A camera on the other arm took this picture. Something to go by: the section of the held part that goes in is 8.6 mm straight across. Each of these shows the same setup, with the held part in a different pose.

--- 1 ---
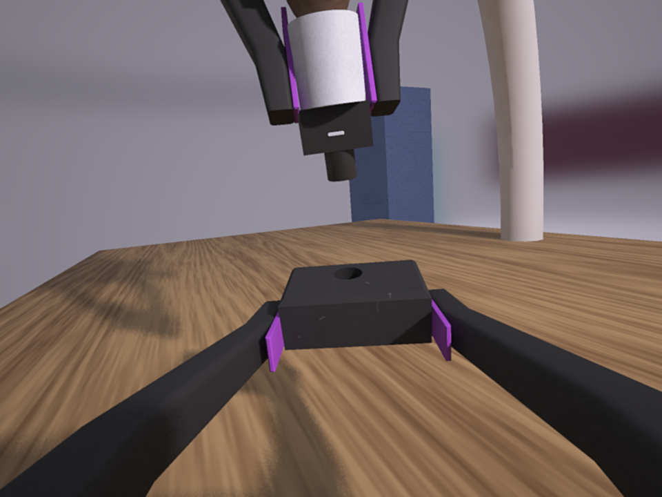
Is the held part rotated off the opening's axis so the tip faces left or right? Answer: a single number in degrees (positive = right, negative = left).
2
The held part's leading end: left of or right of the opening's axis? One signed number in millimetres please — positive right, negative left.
0.8
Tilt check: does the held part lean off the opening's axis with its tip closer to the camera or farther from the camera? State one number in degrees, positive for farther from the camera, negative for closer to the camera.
0
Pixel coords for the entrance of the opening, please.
[347, 273]
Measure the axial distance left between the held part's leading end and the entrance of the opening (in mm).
29.6

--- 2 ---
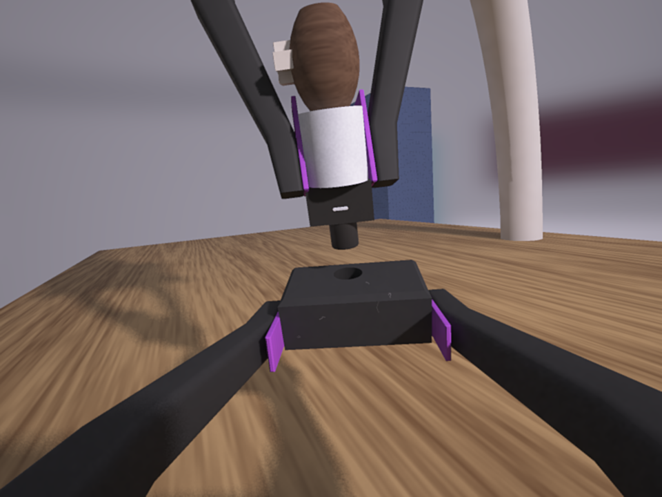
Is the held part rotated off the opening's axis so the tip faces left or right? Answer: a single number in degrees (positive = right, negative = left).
1
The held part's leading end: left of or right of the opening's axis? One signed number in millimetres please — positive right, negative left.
-0.1
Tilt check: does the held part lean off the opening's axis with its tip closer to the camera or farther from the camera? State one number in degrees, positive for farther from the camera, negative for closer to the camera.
-2
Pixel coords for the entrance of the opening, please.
[347, 273]
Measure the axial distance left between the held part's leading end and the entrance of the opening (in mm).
8.6

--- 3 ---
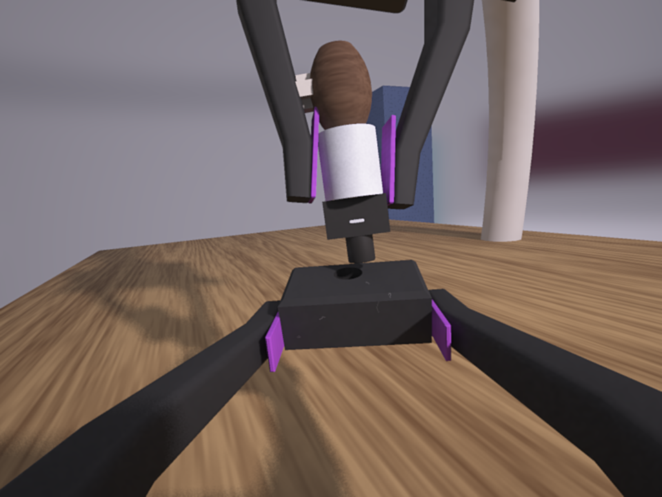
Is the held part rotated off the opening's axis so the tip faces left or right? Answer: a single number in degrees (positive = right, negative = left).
3
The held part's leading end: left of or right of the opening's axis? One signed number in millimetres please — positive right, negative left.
4.7
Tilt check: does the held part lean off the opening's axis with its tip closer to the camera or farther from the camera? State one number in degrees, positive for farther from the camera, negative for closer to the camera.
-15
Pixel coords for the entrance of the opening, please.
[347, 273]
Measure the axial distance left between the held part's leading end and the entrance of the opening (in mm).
3.4

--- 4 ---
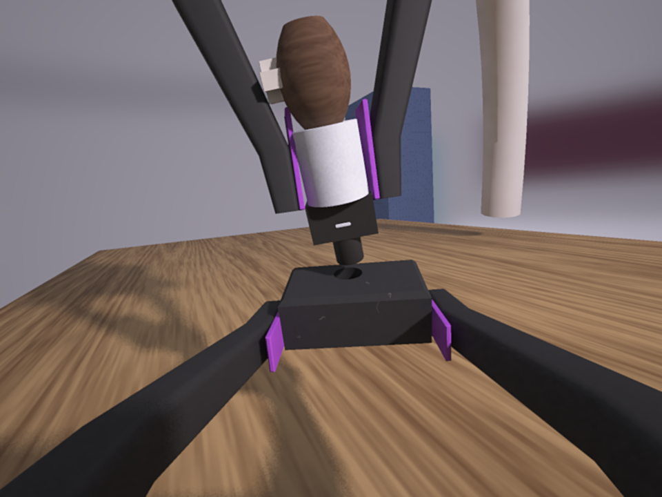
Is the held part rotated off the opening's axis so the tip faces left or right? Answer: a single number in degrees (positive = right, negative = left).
6
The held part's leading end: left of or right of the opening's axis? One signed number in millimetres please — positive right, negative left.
1.1
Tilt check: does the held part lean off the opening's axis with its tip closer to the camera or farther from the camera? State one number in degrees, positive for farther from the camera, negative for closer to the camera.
1
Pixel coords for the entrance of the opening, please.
[347, 273]
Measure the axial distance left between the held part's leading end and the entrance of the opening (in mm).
5.0

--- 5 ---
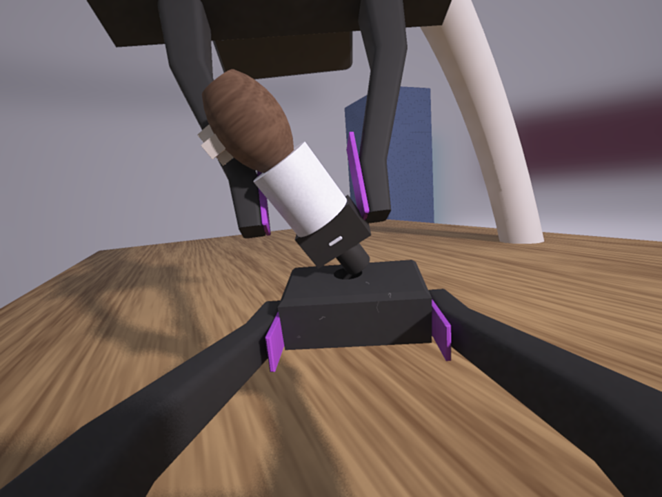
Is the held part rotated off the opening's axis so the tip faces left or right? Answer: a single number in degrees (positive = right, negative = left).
30
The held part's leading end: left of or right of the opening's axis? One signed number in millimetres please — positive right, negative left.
3.7
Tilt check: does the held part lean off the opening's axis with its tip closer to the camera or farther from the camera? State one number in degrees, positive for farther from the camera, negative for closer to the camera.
5
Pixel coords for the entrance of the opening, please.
[347, 273]
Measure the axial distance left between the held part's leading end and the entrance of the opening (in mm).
2.2

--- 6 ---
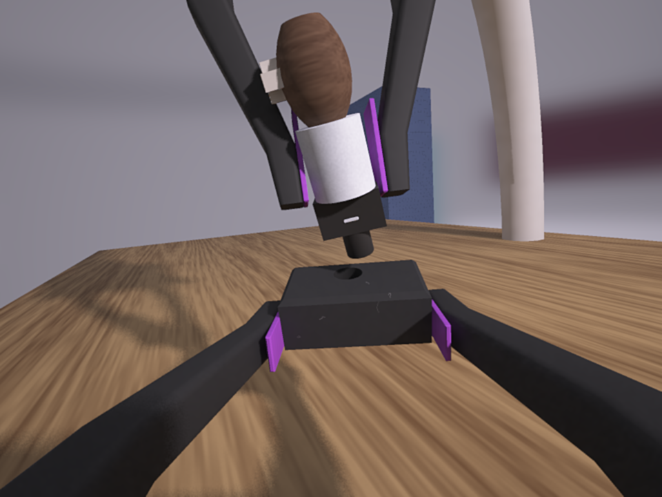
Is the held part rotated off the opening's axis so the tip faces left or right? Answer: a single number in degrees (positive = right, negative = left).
9
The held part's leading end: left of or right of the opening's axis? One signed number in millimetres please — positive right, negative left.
4.5
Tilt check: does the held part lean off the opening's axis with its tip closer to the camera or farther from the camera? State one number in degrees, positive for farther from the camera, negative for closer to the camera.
3
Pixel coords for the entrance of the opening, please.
[347, 273]
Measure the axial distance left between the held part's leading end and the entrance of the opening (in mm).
6.2

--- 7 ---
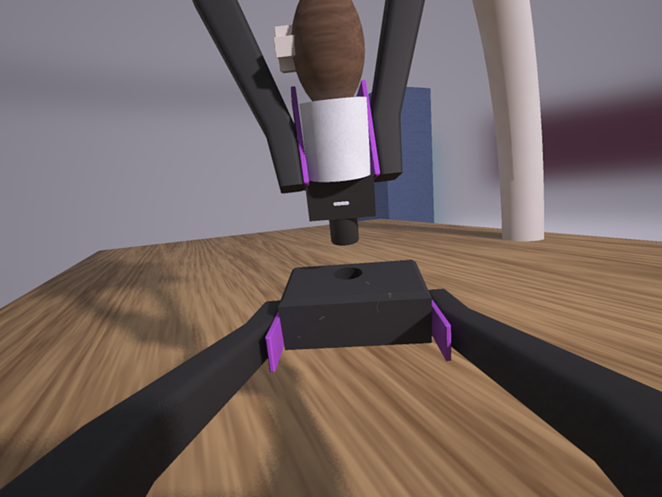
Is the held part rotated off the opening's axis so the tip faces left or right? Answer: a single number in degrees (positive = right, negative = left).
0
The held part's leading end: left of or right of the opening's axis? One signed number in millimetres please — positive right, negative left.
0.0
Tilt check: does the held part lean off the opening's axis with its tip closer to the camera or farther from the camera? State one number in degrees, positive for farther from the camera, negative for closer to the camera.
0
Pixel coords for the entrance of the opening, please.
[347, 273]
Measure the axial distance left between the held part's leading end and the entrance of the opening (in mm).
10.9

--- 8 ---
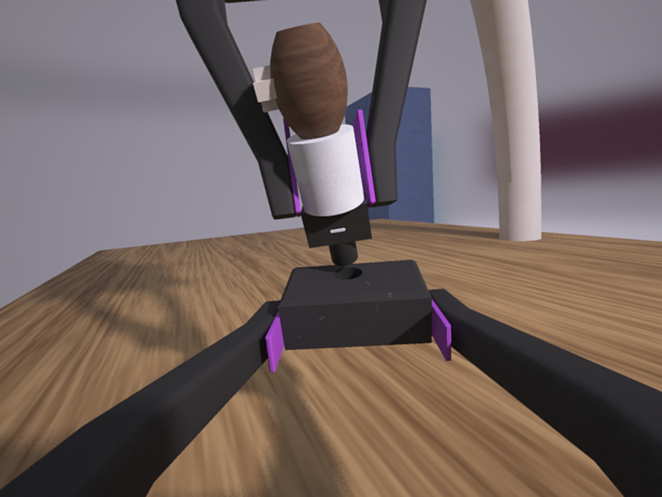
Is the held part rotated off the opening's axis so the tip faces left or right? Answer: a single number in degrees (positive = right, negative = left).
5
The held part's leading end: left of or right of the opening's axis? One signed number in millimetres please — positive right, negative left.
-0.5
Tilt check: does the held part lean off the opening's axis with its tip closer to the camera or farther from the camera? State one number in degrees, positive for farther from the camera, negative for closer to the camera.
10
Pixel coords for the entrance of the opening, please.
[347, 273]
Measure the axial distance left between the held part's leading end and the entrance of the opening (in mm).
3.7
